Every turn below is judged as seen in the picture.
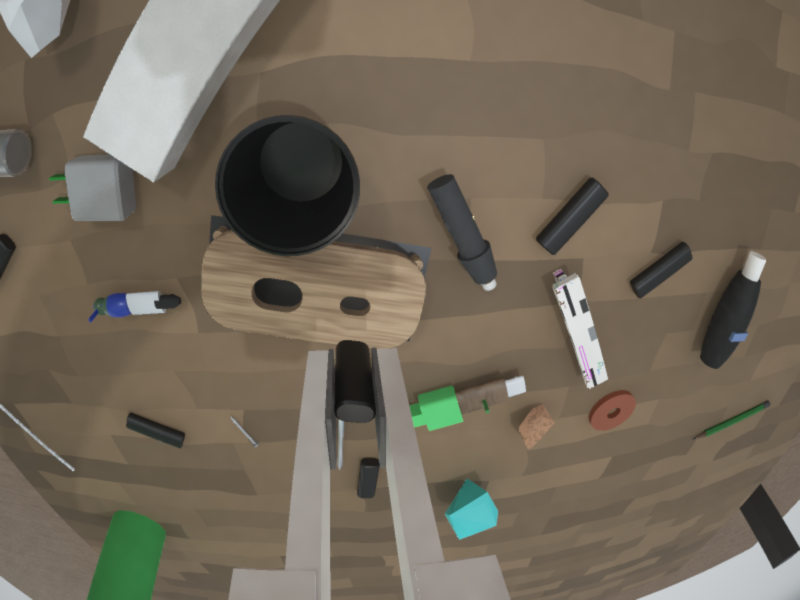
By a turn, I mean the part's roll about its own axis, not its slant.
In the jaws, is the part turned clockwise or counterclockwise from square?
clockwise
